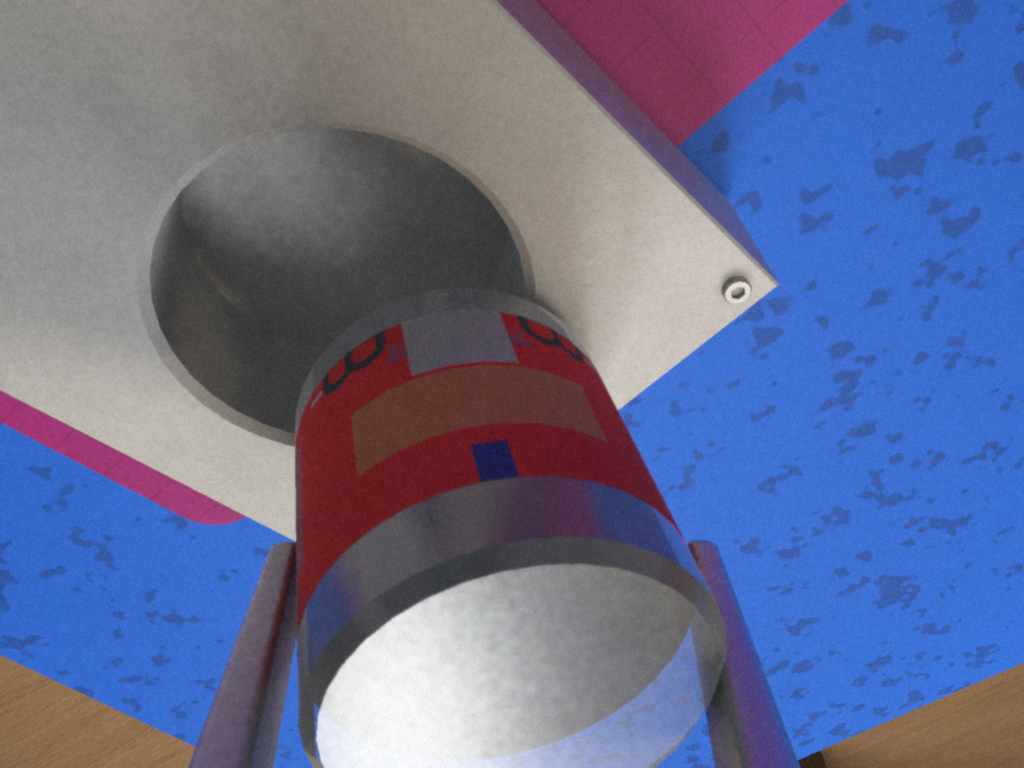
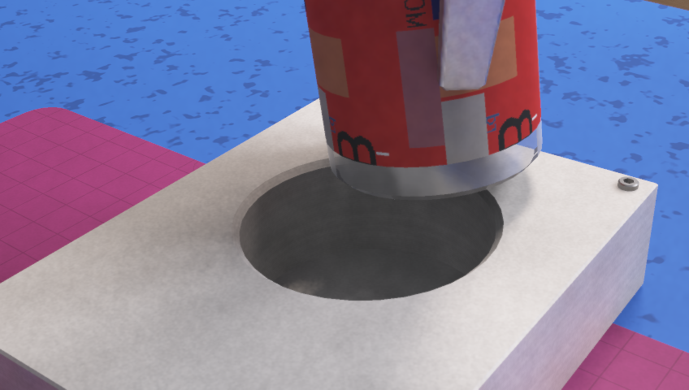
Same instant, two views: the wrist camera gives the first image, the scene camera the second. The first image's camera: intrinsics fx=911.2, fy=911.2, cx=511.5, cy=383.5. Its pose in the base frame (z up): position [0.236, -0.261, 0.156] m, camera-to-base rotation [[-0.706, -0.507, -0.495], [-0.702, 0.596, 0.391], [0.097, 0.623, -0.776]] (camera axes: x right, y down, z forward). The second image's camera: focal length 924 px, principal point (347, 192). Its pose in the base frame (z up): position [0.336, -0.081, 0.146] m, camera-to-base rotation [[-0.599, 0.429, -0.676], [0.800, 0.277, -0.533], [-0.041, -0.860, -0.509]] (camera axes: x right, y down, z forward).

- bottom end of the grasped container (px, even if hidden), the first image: (450, 417)
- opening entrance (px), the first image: (342, 309)
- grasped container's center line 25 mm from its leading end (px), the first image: (474, 513)
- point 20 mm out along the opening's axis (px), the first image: (335, 385)
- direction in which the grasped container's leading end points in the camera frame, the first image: [-0.20, -0.55, 0.81]
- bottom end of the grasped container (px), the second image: (435, 156)
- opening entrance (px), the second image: (366, 218)
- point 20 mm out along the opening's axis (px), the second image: (364, 142)
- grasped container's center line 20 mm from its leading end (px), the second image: (427, 80)
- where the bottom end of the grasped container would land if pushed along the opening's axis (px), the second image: (435, 175)
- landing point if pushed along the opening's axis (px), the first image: (449, 397)
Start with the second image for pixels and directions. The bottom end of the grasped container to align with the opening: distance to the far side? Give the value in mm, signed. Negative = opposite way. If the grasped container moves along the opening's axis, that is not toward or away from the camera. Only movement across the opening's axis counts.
-20
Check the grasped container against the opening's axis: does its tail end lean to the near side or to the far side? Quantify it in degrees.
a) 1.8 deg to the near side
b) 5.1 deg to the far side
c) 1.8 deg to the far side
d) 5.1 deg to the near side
b
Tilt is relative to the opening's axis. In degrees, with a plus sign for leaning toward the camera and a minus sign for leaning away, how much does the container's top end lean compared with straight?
-5.1°
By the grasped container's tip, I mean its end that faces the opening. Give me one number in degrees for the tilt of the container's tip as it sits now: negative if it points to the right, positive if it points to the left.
-5.6°
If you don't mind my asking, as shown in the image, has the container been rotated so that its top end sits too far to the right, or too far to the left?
Its top end sits 5.6° too far to the left.
